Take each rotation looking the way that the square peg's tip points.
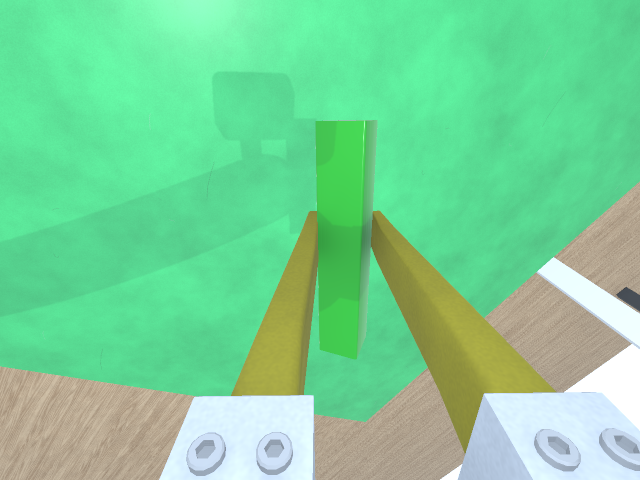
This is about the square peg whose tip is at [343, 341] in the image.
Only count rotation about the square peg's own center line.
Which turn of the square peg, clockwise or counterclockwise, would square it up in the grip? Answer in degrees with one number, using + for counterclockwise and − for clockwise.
23
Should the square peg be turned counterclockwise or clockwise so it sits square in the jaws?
Counterclockwise
